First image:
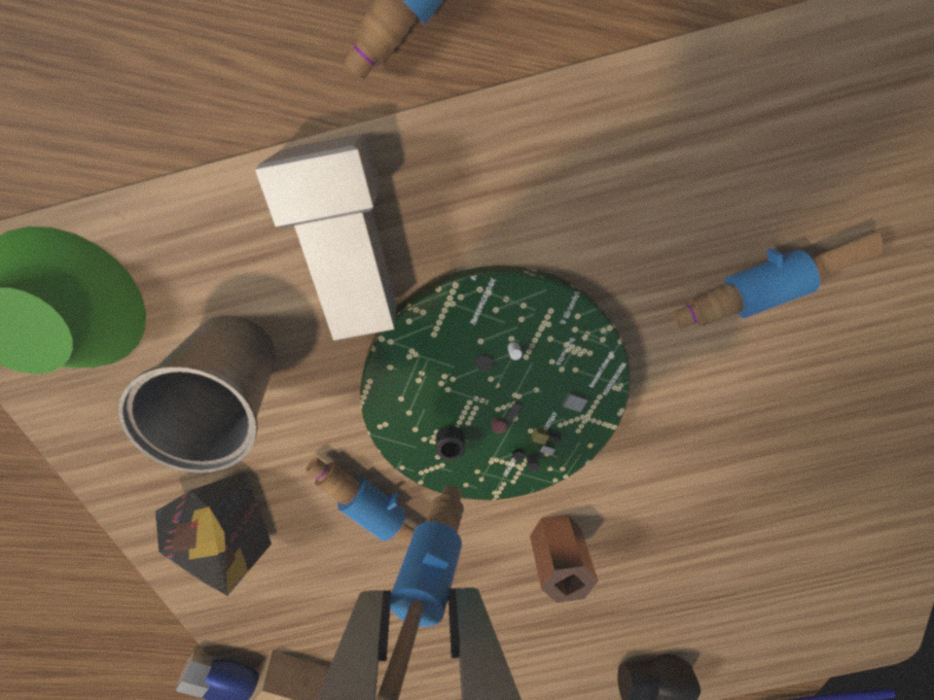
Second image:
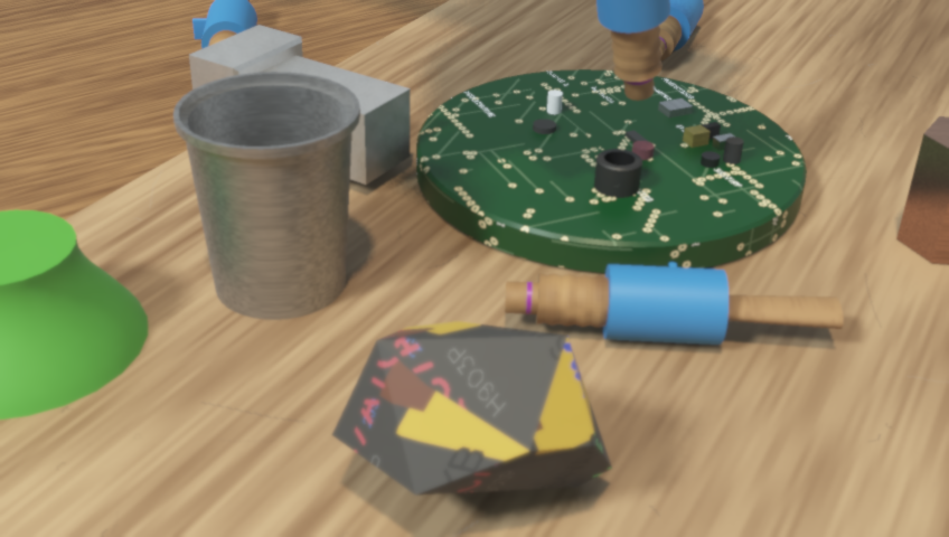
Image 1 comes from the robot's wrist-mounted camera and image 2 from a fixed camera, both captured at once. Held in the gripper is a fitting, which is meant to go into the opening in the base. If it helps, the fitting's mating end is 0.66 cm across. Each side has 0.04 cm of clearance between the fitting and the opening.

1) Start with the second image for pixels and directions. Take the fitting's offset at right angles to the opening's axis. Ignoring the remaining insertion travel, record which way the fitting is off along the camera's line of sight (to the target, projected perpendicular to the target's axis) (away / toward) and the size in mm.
Toward, 2.1 mm

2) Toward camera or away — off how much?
2.1 mm toward the camera.

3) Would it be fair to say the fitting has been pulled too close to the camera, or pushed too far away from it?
pulled

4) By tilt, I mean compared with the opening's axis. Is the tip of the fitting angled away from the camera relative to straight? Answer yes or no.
yes

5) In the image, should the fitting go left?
Yes

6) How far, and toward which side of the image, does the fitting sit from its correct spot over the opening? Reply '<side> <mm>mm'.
right 2.9mm

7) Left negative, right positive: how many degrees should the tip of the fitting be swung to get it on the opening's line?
-9°
